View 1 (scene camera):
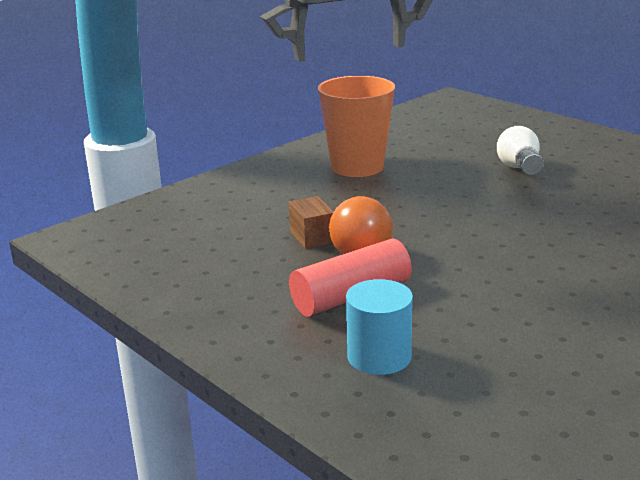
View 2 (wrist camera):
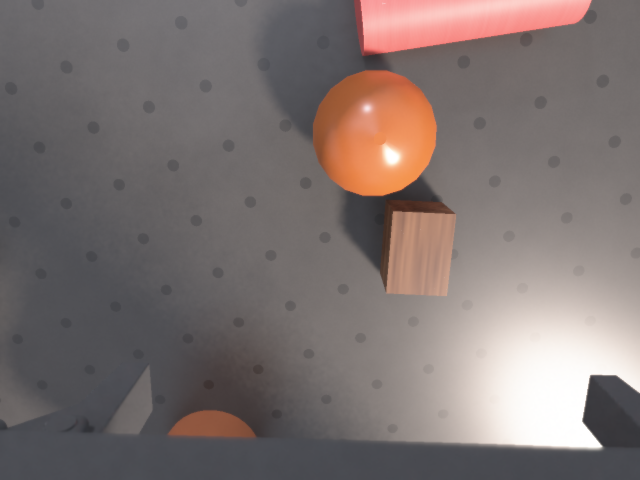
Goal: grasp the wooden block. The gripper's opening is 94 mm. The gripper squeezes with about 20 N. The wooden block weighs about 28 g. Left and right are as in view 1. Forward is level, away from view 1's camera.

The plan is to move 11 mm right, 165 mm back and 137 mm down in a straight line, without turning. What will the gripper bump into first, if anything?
Nothing
